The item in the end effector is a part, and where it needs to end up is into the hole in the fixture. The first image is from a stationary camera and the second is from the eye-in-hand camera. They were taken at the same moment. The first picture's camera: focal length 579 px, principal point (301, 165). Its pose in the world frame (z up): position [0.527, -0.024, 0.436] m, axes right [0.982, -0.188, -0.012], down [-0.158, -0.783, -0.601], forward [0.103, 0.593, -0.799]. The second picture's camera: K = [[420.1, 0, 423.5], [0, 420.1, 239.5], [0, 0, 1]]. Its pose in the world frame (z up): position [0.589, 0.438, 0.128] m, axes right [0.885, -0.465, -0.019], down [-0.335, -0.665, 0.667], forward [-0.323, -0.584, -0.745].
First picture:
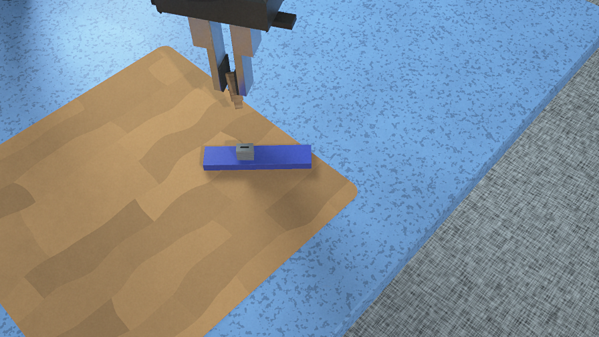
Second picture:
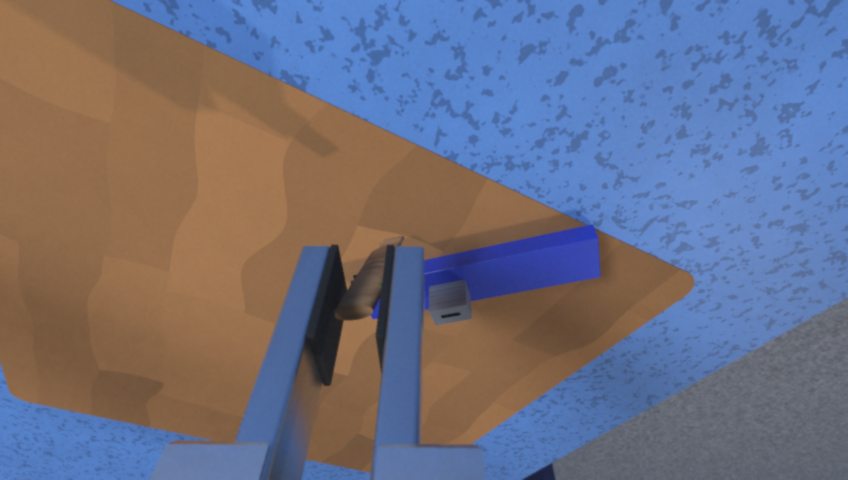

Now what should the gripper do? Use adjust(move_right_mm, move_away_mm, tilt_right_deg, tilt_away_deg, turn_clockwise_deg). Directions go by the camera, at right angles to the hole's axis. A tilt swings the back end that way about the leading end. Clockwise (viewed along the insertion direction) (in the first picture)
adjust(-0.5, -47.1, 4, -16, 3)

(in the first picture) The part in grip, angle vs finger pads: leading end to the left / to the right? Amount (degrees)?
Right, 11°

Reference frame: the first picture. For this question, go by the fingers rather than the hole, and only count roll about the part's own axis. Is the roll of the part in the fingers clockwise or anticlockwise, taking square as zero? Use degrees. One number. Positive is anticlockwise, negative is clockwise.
19
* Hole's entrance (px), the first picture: (244, 147)
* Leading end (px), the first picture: (239, 108)
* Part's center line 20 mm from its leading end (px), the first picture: (235, 90)
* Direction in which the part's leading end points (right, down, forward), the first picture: [0.13, 0.78, 0.61]
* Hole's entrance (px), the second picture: (450, 315)
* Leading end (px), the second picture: (394, 239)
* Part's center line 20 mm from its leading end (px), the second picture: (375, 272)
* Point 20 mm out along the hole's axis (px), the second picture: (452, 358)
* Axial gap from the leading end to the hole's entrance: 1.9 mm
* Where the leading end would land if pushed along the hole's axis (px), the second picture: (394, 235)
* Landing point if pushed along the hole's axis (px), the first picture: (239, 109)

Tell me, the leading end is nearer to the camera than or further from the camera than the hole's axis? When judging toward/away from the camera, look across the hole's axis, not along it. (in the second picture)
Nearer

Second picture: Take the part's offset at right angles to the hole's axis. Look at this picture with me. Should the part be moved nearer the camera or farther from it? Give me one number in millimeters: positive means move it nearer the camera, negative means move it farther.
-42.1 mm
